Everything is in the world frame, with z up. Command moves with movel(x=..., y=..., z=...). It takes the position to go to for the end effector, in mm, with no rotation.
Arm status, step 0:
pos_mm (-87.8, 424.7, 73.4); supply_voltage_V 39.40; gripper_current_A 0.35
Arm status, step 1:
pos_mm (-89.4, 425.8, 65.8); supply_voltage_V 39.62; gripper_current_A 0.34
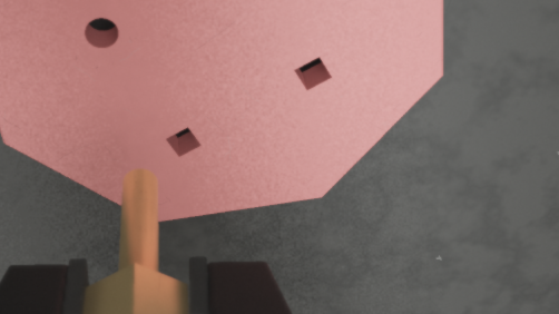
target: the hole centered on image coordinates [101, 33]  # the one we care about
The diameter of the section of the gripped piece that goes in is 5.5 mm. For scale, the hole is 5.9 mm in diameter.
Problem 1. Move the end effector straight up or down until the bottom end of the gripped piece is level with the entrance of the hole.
movel(x=-89.4, y=425.8, z=37.4)
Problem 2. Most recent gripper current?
0.34 A
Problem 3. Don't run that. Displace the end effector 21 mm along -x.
movel(x=-110.4, y=425.8, z=65.8)
